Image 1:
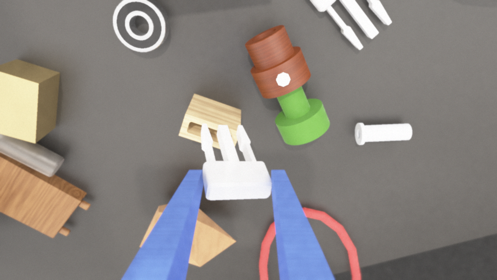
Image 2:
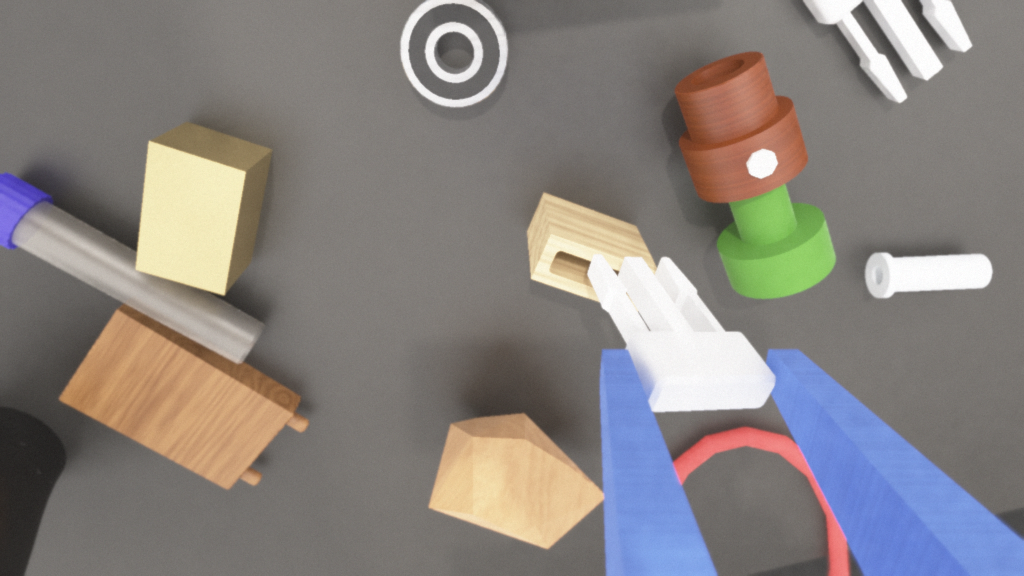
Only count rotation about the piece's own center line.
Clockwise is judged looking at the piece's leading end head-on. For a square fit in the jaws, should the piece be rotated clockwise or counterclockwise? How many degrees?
12° clockwise
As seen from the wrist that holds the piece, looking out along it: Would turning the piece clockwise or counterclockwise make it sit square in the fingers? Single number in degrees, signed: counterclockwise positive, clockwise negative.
12
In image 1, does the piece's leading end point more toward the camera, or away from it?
Away
